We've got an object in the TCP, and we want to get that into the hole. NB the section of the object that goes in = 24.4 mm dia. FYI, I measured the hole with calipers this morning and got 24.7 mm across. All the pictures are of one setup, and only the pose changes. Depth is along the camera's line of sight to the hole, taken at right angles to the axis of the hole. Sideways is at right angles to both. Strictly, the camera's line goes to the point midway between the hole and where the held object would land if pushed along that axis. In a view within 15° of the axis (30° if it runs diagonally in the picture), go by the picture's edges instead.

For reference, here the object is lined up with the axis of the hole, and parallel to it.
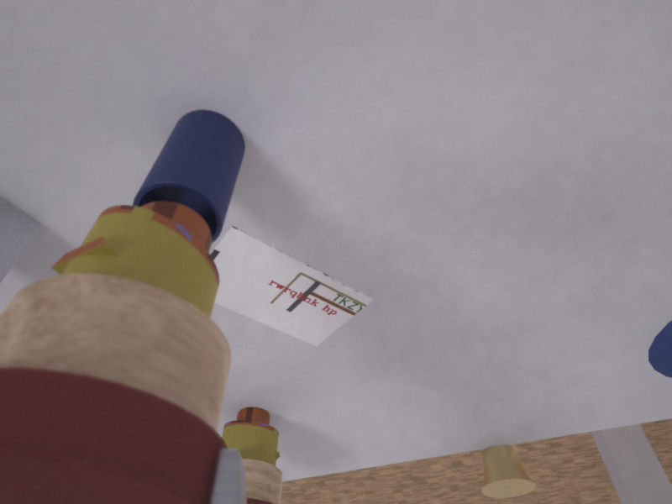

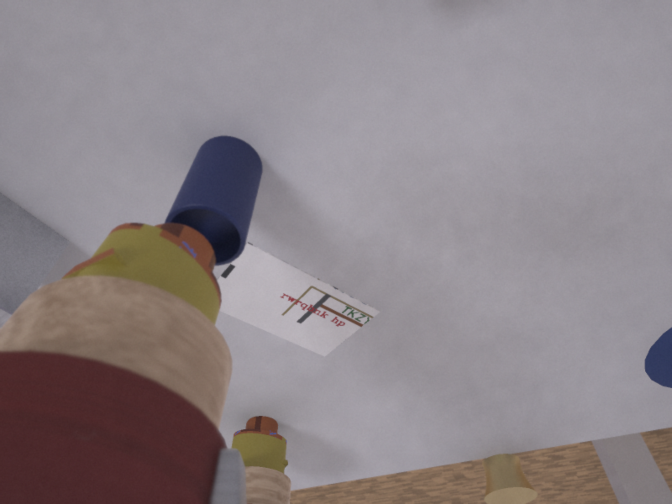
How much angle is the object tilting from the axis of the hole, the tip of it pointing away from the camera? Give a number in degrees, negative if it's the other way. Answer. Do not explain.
5

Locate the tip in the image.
[177, 253]

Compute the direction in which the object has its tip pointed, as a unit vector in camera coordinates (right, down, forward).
[0.00, -0.58, 0.81]

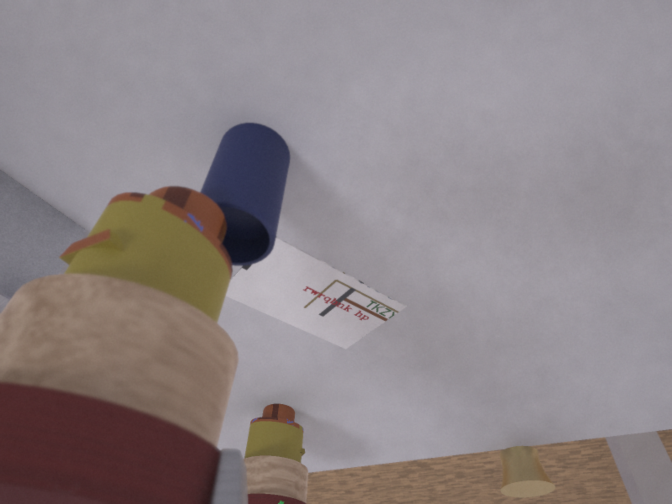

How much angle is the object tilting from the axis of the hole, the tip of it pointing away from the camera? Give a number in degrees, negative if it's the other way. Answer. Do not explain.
-4

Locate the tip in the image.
[186, 216]

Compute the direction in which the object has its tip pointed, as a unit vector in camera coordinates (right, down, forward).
[0.08, -0.74, 0.66]

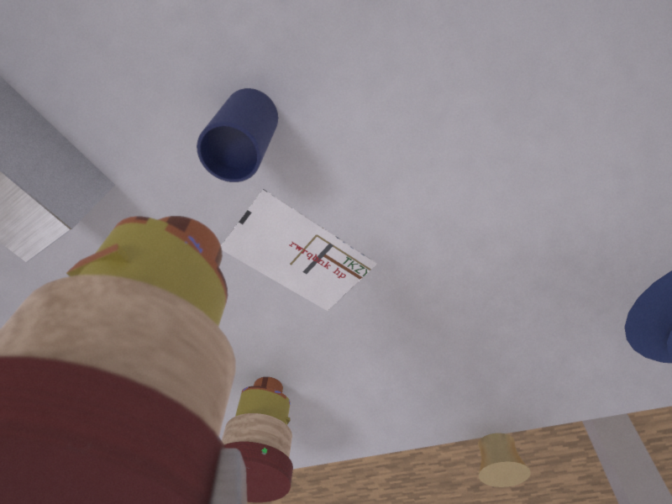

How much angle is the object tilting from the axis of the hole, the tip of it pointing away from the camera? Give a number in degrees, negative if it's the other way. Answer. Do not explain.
-1

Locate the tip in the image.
[184, 246]

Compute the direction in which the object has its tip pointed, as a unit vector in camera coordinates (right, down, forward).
[0.03, -0.62, 0.79]

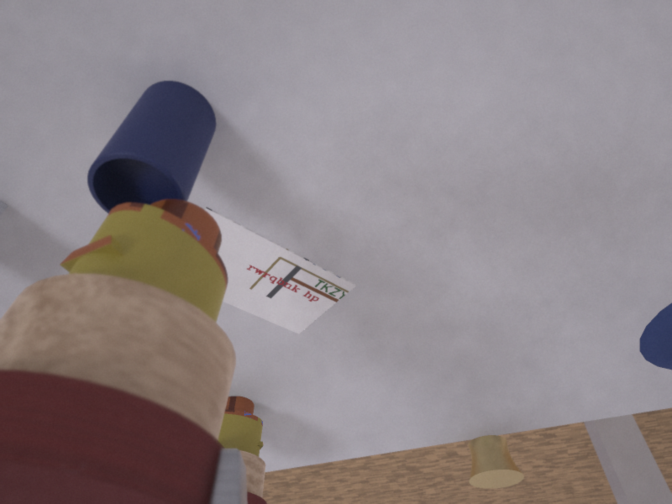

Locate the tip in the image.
[182, 229]

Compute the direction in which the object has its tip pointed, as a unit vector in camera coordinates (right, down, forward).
[0.05, -0.69, 0.72]

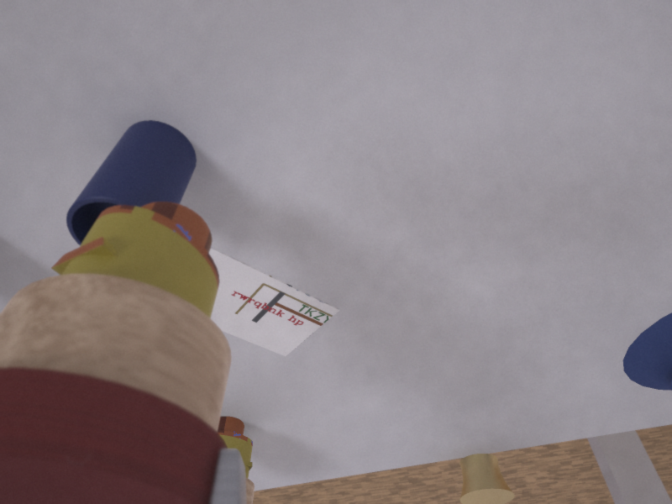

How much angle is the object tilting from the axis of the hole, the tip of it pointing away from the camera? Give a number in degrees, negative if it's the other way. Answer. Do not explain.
0

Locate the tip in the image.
[172, 231]

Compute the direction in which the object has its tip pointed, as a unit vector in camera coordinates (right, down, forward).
[0.00, -0.68, 0.73]

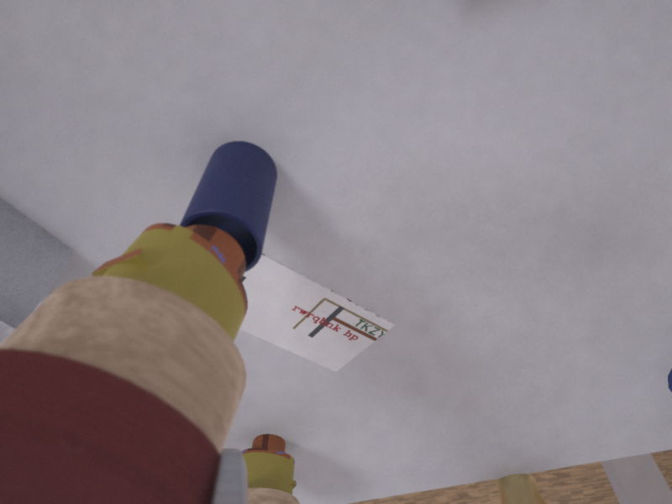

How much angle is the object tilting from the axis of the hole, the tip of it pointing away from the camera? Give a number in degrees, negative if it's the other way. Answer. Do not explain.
1

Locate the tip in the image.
[209, 255]

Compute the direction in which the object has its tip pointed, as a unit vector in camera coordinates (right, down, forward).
[0.14, -0.57, 0.81]

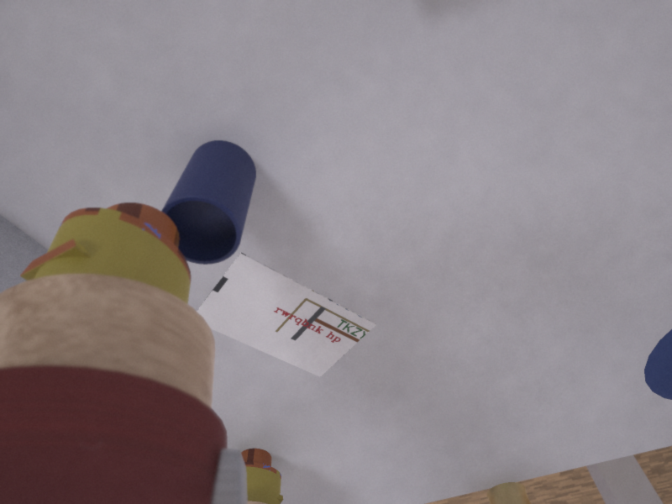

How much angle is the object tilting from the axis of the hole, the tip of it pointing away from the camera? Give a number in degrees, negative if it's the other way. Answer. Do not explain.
-3

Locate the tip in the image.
[137, 232]

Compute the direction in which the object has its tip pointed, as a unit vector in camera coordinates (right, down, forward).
[-0.14, -0.68, 0.72]
